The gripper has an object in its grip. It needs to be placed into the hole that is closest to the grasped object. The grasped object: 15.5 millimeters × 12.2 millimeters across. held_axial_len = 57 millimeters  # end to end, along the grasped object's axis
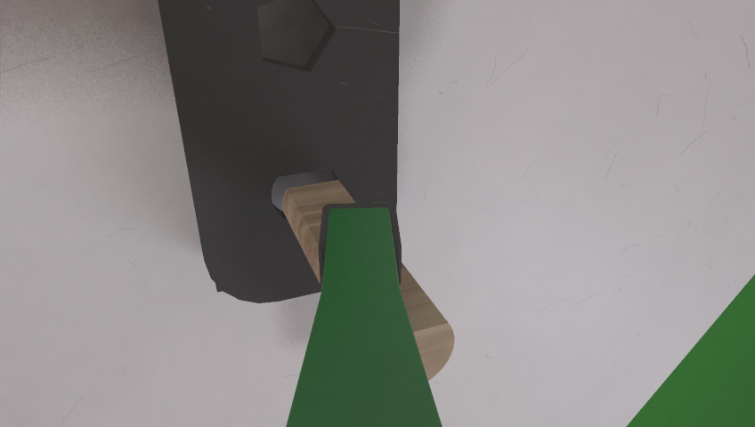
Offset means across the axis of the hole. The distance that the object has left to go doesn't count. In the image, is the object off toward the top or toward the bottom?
Top
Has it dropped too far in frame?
No
